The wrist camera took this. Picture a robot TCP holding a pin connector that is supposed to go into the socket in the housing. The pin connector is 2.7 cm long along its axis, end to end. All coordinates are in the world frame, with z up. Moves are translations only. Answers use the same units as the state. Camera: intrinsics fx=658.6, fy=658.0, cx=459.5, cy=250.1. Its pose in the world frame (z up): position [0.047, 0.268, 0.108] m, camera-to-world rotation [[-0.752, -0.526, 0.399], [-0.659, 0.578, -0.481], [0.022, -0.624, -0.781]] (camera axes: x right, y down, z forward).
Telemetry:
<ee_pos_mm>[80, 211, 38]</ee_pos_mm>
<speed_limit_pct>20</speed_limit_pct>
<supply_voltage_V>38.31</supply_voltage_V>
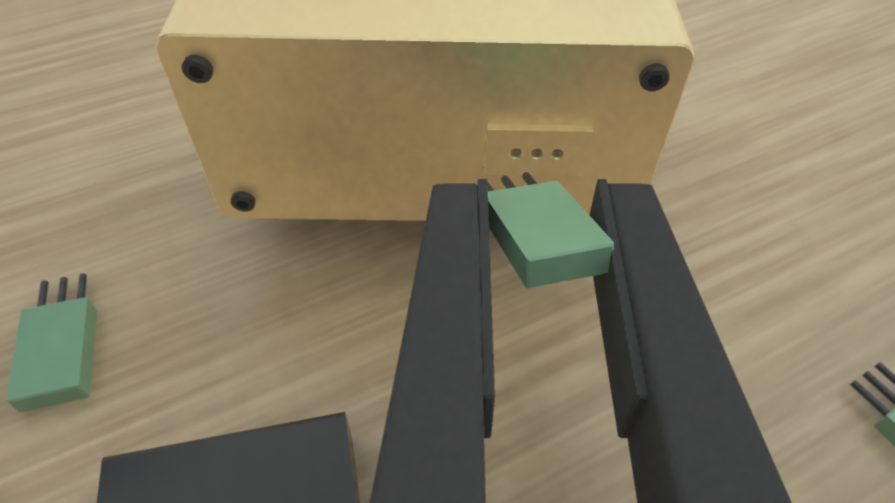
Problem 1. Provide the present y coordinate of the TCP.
211 mm

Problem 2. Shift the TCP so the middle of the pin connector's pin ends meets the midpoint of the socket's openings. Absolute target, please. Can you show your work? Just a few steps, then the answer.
Now at [80, 211, 38]
Move by [1, -10, -2]
x: 80 + 1 = 81
y: 211 - 10 = 201
z: 38 - 2 = 36
Final answer: [81, 201, 36]

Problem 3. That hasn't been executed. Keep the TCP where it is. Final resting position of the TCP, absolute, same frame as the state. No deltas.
[80, 211, 38]
